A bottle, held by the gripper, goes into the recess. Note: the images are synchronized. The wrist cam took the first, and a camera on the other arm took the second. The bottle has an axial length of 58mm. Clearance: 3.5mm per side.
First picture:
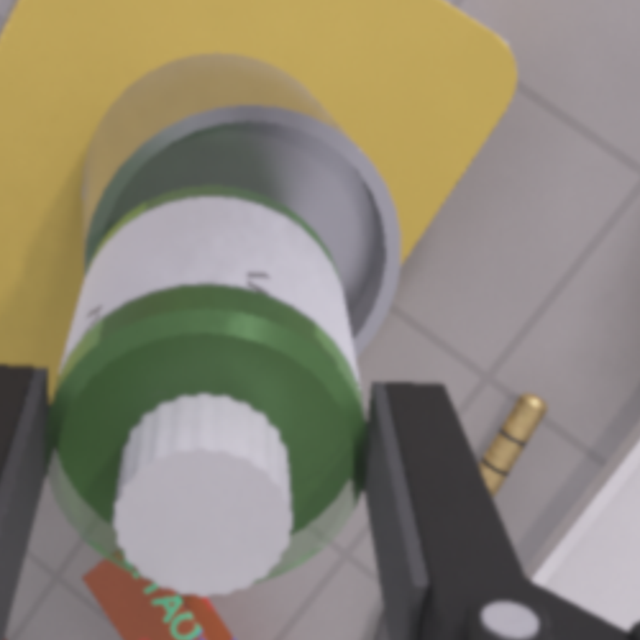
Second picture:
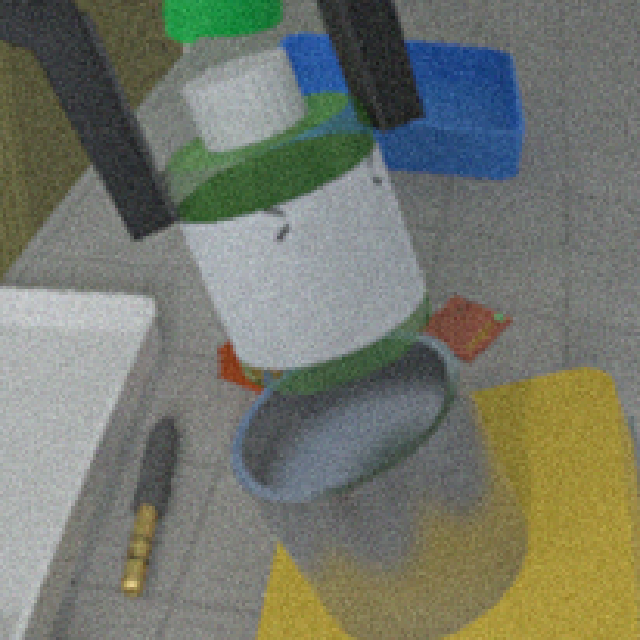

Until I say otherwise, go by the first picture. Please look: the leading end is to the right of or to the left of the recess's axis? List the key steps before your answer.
Leading end at (212, 304), recess at (243, 265)
Gap along the axis ≈ 12.3 mm
Pushed straight in, it lands at (204, 277)
Its miss has a component of 41.3 px to the left
Scale that way ≈ 6.3 px/mm
Offset = 41.3 / 6.3 = 6.6 mm
Answer: left
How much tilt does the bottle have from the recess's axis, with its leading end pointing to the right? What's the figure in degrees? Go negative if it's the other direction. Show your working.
Leading end at (212, 304)
50 mm back along its center line: (204, 483)
If it were straight, that would be at (256, 459)
The difference has a component of 57.4 px to the left
At about 8.75 px/mm, that's 57.4 / 8.75 = 6.6 mm
Its back end leans asin(6.6 / 50) = 8° that way, so its leading end points to the right
Answer: 8
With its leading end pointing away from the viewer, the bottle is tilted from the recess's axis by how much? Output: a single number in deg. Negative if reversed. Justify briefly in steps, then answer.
Leading end at (212, 304)
50 mm back along its center line: (204, 483)
If it were straight, that would be at (256, 459)
The difference has a component of 8.3 px away from the viewer
At about 7.69 px/mm, that's 8.3 / 7.69 = 1.1 mm
Its back end leans asin(1.1 / 50) = 1° that way, so its leading end points toward the viewer
Answer: -1
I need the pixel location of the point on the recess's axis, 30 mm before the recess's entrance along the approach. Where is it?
(270, 335)
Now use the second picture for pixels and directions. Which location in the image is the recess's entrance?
(341, 409)
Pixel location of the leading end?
(340, 343)
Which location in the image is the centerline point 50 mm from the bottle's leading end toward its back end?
(249, 111)
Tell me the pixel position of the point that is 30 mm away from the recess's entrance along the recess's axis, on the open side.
(276, 293)
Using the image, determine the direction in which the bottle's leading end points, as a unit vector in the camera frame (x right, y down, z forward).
[0.31, 0.74, 0.60]
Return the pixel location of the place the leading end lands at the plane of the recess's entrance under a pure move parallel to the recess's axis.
(364, 389)
